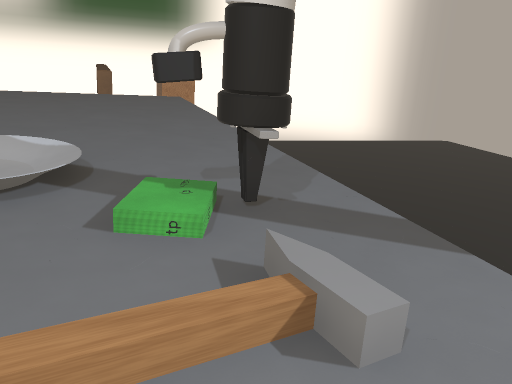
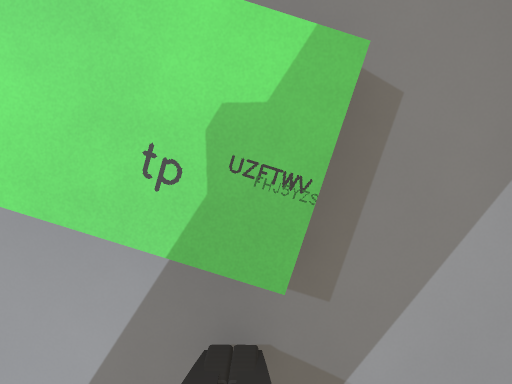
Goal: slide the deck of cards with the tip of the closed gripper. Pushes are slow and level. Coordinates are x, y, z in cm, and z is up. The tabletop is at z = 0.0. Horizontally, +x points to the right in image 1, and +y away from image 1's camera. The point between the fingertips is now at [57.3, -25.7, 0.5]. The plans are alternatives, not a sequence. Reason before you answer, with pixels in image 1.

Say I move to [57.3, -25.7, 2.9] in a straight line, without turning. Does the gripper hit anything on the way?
Path of the gripper's tip: [248, 199] to [250, 174]
Height above the table: 0.5 cm to 2.9 cm
Nothing is in the way.
Answer: No

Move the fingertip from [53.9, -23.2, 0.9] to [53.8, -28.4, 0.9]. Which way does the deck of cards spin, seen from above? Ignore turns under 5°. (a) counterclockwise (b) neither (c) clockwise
Center of mass: [171, 204]
Path: [214, 185] to [207, 201]
Looking along the push, its line passes 2.9 cm left of the center of mass.
Pushing on the left turns it clockwise.
Answer: c

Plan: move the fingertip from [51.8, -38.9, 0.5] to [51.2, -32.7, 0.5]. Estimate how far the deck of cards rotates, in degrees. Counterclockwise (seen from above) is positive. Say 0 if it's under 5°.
Center of mass: [171, 204]
Path: [157, 257] to [167, 222]
The line of the push goes through the center of mass.
That leaves almost no lever to turn it.
Answer: 0

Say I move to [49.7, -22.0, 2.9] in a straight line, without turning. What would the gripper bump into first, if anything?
Path of the gripper's tip: [248, 199] to [173, 160]
Height above the table: 0.5 cm to 2.9 cm
After 3.1 cm, a finger hits the deck of cards at [216, 181].
Answer: The deck of cards

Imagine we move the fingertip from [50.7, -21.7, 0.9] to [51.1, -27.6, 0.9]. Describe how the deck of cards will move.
Center of mass: [171, 204]
Path: [183, 179] to [177, 196]
Looking along the push, its line passes 0.3 cm left of the center of mass.
That leaves almost no lever to turn it.
Answer: It slides along with almost no turn.

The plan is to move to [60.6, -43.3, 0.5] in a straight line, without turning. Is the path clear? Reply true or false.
Path of the gripper's tip: [248, 199] to [304, 301]
Height above the table: 0.5 cm to 0.5 cm
After 12.4 cm, a finger hits the hammer at [279, 234].
Answer: false
